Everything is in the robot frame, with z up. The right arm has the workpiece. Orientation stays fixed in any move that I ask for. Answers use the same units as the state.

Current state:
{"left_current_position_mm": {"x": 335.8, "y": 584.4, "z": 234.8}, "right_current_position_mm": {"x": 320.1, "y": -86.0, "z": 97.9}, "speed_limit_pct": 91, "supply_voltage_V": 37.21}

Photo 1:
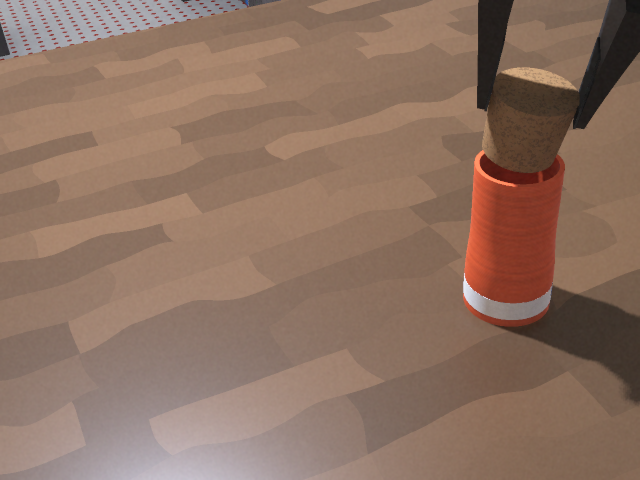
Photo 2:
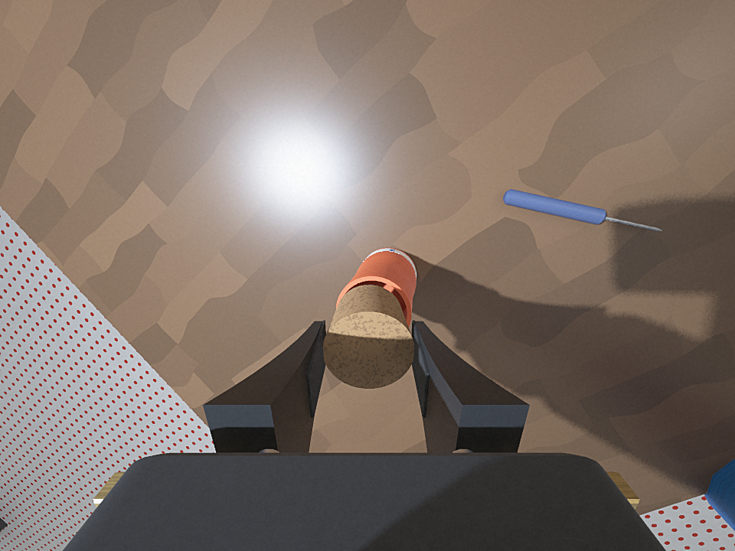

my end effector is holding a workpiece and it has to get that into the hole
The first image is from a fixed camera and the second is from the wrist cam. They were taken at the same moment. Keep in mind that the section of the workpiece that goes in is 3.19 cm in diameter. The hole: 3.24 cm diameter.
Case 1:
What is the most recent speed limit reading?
91%
